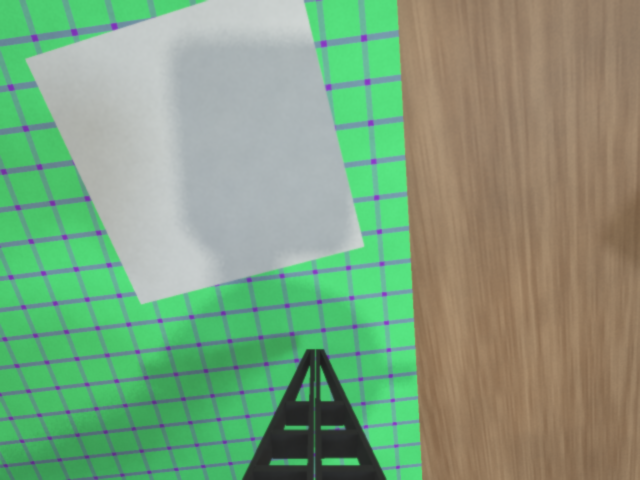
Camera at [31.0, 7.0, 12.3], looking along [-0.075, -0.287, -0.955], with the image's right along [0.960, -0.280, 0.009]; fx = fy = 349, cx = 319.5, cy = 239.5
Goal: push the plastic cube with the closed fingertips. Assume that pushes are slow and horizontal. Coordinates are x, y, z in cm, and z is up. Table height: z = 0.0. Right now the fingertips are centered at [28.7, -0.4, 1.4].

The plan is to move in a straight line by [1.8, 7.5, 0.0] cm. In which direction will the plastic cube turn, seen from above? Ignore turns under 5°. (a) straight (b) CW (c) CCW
c
